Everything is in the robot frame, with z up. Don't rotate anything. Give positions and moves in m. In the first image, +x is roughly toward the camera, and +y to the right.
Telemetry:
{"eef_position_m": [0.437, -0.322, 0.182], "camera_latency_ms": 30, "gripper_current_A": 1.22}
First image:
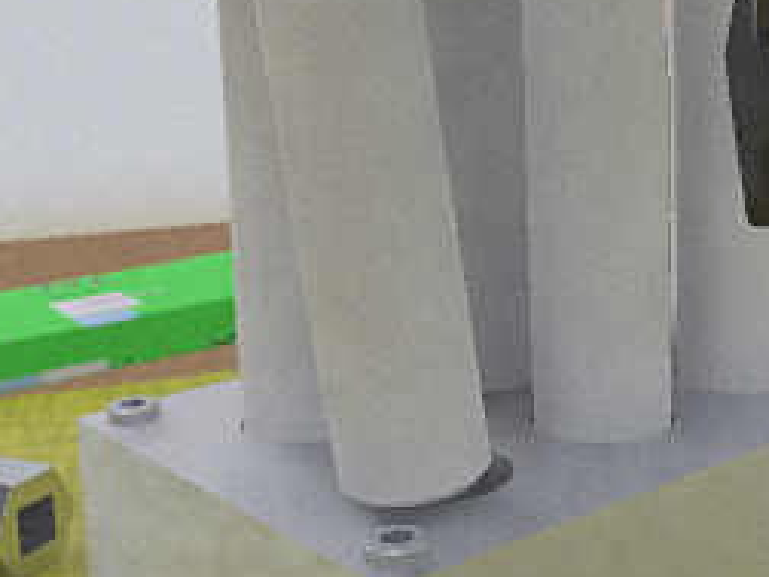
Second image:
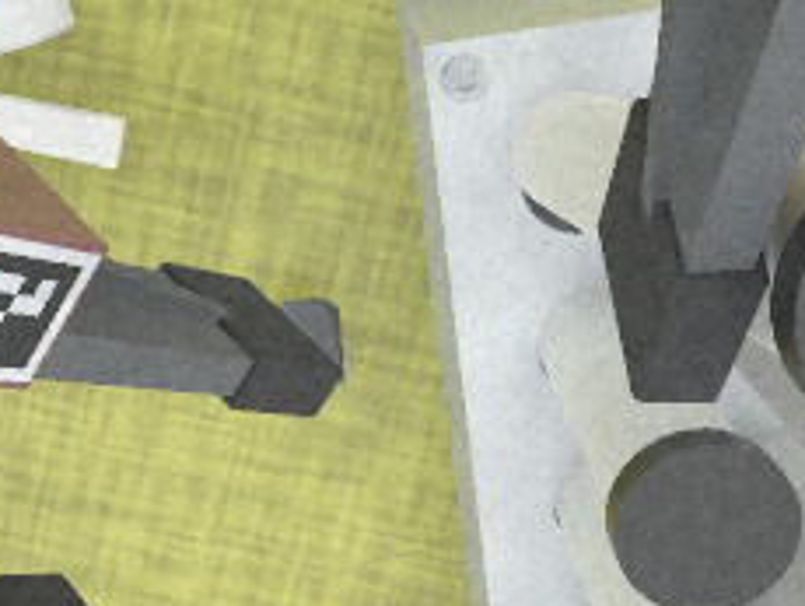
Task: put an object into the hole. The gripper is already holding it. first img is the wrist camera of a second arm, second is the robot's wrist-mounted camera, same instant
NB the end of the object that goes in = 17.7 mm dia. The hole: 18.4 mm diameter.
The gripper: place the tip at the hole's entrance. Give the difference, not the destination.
[-0.004, 0.002, -0.001]
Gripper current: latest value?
1.22 A
